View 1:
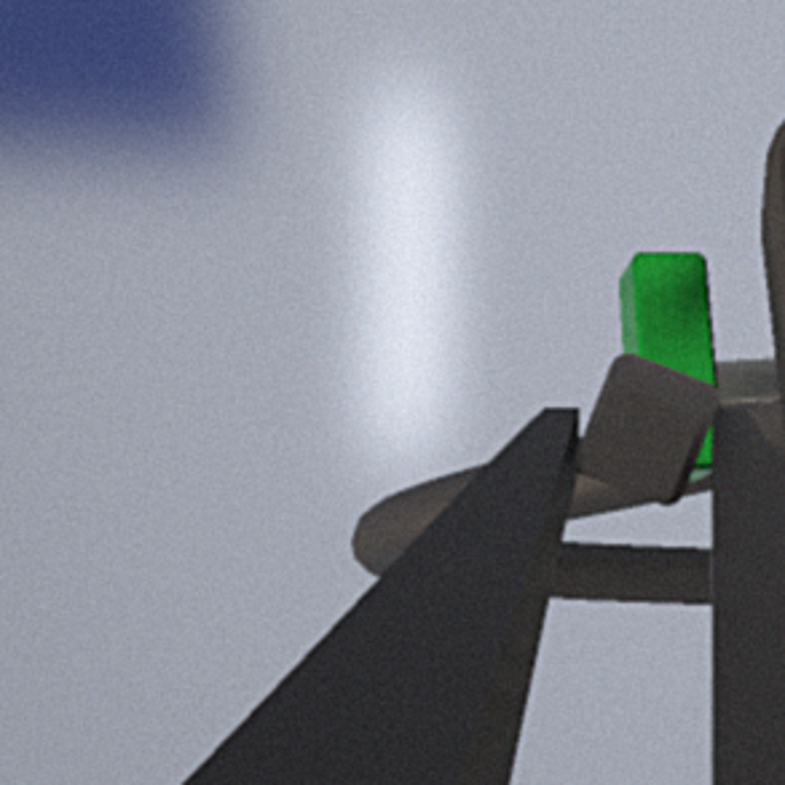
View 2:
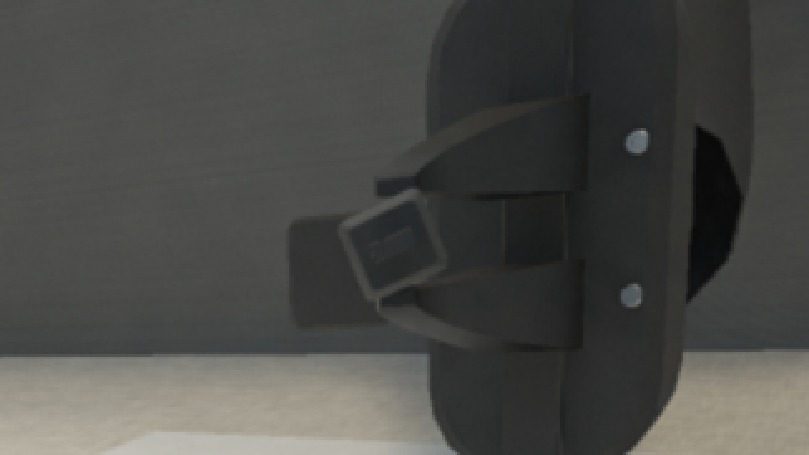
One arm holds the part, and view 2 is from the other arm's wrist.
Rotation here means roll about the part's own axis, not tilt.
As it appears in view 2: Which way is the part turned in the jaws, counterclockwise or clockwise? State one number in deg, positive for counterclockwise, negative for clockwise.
21
